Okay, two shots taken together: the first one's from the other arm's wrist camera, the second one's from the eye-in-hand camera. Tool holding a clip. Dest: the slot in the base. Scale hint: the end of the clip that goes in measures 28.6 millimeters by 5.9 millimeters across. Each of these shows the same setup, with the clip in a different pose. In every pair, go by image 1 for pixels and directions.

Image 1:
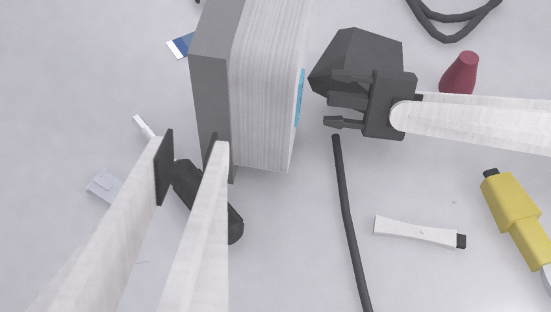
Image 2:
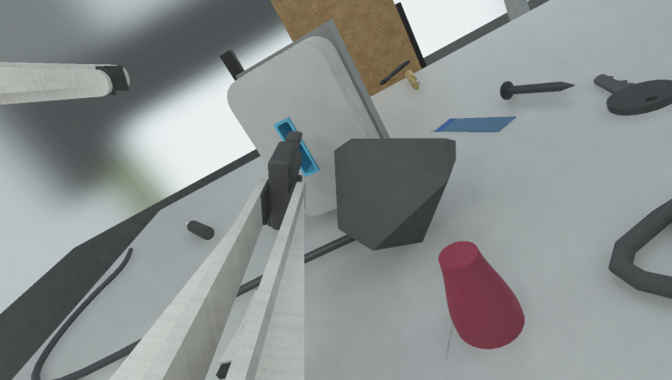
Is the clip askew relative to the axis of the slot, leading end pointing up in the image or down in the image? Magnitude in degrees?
down, 2 degrees
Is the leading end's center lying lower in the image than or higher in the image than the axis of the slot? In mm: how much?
higher, 3 mm
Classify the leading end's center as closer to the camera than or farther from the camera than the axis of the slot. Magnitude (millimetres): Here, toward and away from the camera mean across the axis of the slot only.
farther, 2 mm
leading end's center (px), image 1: (327, 97)
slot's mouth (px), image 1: (300, 99)
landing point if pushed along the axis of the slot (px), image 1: (301, 93)
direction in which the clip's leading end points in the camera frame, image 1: [-0.99, -0.12, -0.01]
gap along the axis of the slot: 12 mm

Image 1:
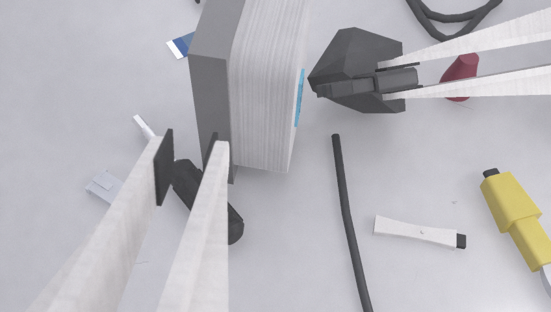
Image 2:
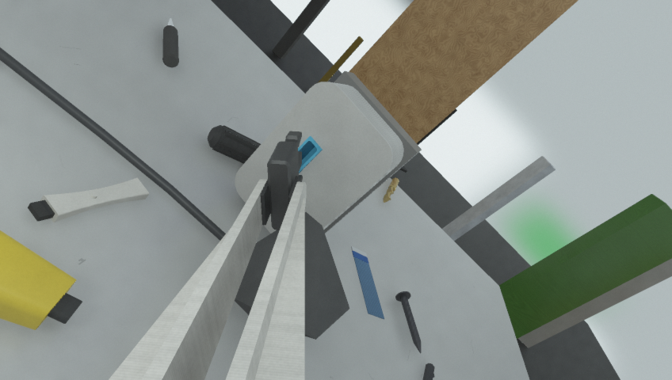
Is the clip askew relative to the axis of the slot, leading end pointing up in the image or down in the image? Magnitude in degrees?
down, 18 degrees
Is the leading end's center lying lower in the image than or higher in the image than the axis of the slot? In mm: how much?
higher, 5 mm
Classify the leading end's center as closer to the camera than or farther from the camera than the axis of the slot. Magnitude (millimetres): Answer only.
closer, 6 mm
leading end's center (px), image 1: (323, 91)
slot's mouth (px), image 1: (300, 99)
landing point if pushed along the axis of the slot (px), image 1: (302, 88)
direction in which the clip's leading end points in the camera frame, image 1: [-0.97, 0.18, -0.16]
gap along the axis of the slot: 10 mm
